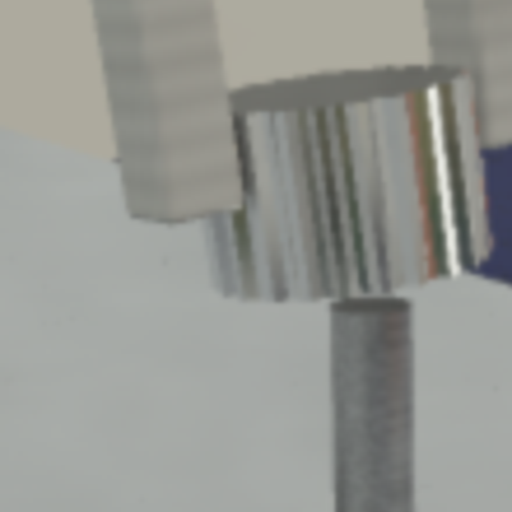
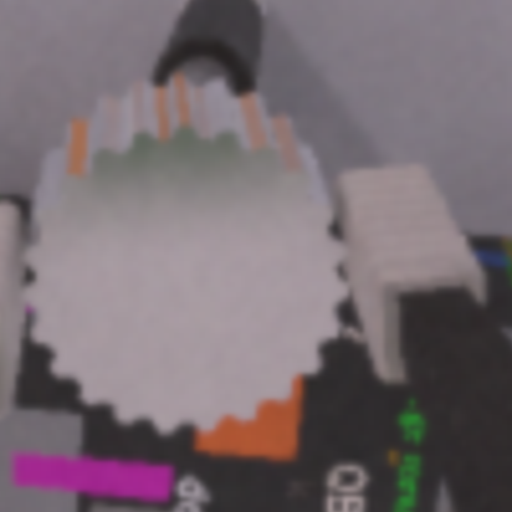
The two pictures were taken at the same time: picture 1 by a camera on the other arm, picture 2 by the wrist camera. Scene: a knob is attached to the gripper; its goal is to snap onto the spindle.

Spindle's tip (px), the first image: (370, 304)
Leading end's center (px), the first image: (352, 267)
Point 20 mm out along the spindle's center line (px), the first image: (366, 58)
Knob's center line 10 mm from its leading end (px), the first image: (335, 146)
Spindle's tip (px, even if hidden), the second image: (171, 191)
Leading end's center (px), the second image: (180, 218)
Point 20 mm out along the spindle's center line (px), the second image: (150, 261)
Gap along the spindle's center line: 3.0 mm
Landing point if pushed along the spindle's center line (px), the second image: (182, 208)
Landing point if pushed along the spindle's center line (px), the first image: (353, 302)

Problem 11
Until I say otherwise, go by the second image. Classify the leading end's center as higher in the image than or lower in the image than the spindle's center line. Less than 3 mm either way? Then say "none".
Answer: none

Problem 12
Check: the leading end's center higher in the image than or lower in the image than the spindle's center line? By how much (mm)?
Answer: Lower, 1.4 mm

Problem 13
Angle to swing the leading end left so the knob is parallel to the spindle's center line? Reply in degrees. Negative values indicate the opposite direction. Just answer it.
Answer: -6

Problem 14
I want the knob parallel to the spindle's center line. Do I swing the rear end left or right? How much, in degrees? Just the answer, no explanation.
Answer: Left, 6°

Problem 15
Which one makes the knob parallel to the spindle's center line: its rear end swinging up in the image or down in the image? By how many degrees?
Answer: Up, 3°

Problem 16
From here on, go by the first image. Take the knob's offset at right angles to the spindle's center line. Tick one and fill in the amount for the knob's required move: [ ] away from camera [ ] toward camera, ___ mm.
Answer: Toward camera, 0.8 mm

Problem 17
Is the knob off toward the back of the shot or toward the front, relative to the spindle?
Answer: Toward the back
